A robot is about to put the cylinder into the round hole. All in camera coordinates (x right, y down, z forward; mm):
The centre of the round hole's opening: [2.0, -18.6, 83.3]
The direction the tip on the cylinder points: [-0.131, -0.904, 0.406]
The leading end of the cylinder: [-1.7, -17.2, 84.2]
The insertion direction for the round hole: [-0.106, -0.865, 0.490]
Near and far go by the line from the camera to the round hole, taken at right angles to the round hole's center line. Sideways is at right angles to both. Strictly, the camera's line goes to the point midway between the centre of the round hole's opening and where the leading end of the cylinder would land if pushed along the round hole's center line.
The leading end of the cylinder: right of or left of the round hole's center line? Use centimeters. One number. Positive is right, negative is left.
-0.39
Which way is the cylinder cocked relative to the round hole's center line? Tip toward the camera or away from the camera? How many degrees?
Toward, 5 degrees
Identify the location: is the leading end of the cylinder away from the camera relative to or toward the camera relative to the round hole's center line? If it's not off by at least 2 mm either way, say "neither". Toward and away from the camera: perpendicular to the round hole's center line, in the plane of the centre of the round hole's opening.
neither
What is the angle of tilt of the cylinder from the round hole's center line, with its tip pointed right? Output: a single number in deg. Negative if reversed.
-1
